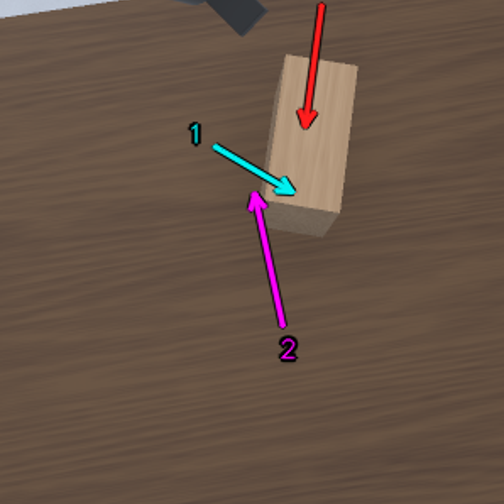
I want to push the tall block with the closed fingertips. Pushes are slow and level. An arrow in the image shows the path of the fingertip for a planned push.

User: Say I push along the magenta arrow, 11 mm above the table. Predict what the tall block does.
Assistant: It slides, and turns clockwise by about 25° (seen from above).
